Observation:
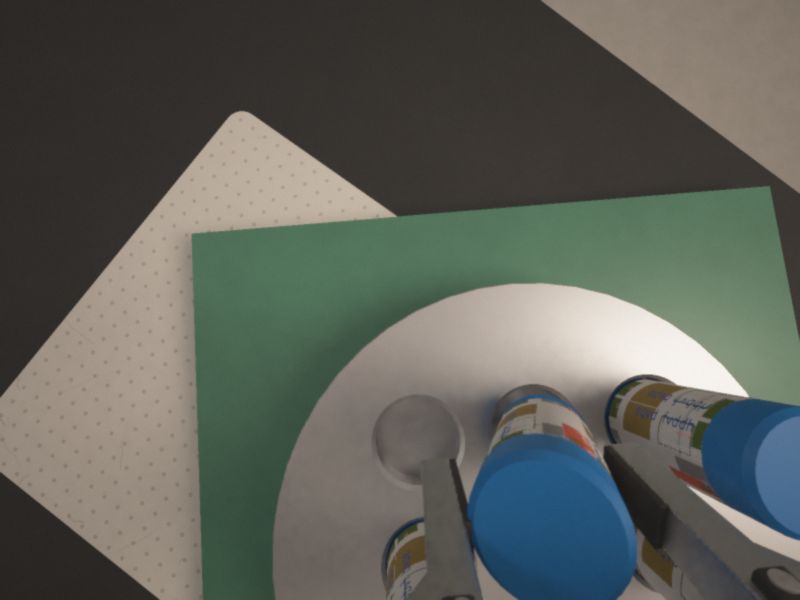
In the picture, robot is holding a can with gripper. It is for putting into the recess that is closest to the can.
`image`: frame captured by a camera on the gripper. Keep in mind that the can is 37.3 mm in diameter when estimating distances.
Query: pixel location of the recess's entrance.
[535, 431]

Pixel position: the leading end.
[543, 437]

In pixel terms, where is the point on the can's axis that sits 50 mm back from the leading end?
[544, 484]

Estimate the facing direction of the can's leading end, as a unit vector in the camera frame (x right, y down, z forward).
[0.36, 0.07, 0.93]

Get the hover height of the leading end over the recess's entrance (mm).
9 mm

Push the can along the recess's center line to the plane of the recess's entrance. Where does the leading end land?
[535, 431]

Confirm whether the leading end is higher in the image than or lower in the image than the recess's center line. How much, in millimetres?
0 mm

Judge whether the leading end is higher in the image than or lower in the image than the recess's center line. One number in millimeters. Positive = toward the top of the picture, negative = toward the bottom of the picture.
0

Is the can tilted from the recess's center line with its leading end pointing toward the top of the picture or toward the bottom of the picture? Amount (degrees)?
Up, 1 deg
